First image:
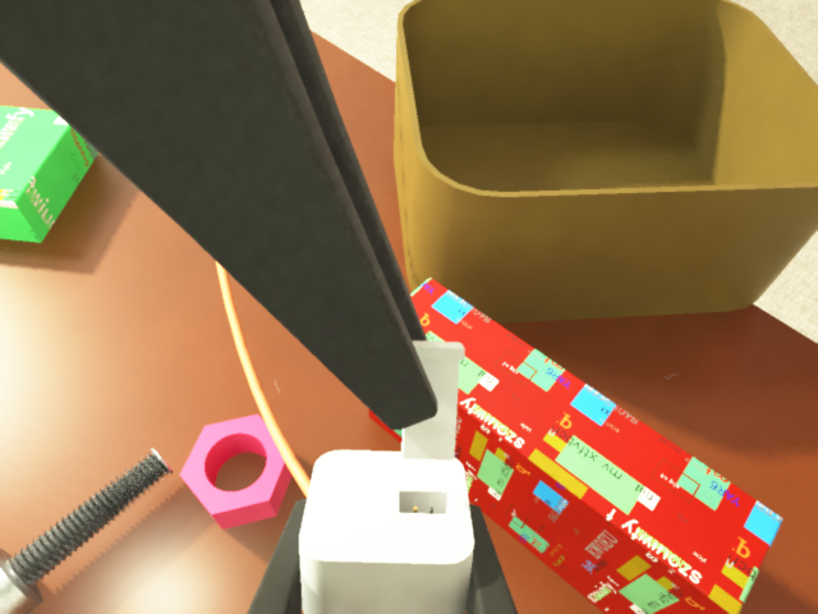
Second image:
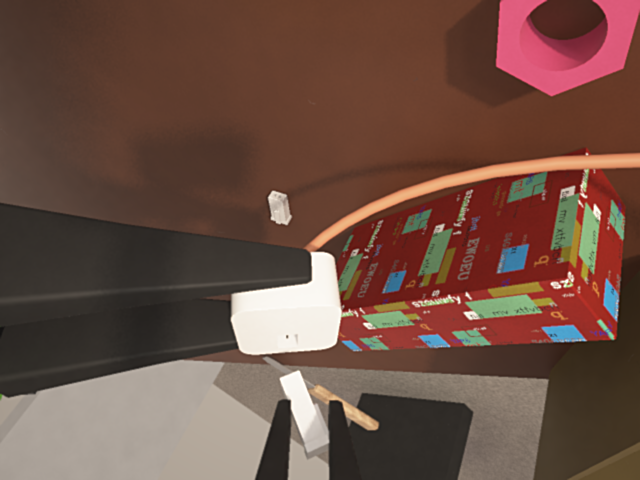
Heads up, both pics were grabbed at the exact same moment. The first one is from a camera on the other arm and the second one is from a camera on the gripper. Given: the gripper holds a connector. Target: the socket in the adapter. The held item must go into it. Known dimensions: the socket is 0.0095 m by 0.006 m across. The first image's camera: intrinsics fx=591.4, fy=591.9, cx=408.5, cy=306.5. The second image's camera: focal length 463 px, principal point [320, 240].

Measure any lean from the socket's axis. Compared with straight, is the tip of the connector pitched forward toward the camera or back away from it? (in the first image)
The tip is pitched forward toward the camera.
